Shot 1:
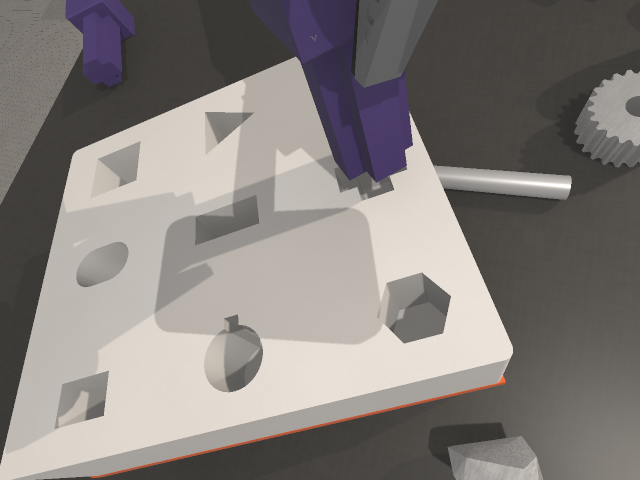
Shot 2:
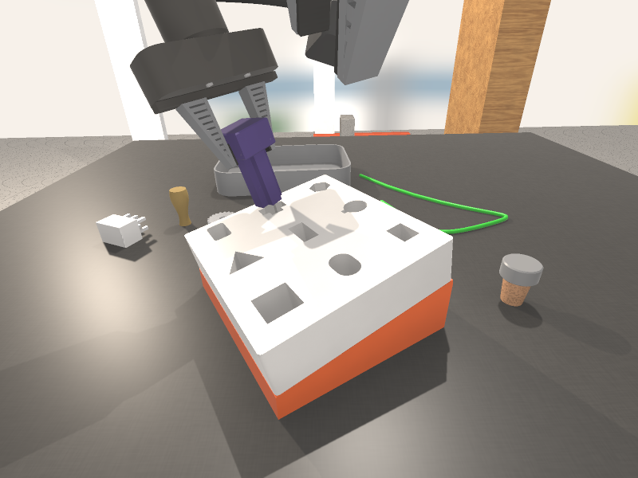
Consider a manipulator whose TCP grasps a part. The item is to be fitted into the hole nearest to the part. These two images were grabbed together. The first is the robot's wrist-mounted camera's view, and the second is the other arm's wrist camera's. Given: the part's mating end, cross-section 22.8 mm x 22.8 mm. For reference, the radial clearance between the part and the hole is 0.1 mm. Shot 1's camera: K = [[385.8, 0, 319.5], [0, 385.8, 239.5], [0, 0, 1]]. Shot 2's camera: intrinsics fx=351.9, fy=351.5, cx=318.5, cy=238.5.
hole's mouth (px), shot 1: (369, 169)
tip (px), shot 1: (373, 153)
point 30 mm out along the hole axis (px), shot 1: (346, 101)
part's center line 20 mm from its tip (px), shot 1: (361, 102)
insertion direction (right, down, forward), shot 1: [0.32, 0.46, 0.83]
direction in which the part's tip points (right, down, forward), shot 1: [0.28, 0.54, 0.79]
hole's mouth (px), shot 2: (272, 207)
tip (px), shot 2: (269, 200)
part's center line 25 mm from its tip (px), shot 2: (258, 174)
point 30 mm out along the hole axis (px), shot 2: (263, 176)
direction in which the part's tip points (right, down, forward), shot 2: [0.27, 0.80, 0.54]
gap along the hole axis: 6.4 mm
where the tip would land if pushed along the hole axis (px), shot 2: (270, 206)
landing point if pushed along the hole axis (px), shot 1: (376, 166)
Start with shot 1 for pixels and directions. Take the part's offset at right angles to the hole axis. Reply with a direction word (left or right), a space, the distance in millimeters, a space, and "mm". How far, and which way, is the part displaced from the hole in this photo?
right 2.7 mm
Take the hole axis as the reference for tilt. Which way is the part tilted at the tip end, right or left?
Left
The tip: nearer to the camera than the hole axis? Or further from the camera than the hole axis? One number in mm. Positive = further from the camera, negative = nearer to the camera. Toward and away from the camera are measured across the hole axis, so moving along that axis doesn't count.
0.1
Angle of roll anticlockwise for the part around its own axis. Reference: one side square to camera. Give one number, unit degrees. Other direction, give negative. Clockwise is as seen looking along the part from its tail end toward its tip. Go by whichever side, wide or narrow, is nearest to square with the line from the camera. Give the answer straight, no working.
21
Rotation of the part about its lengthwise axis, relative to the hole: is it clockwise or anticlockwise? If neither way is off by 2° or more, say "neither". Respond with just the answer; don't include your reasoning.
anticlockwise
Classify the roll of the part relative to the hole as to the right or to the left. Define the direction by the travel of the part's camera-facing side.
right
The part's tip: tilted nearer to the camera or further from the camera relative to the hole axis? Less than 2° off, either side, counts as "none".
nearer
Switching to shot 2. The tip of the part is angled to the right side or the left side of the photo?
It is angled to the right side.
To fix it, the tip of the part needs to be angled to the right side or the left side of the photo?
It needs to be angled to the left side.
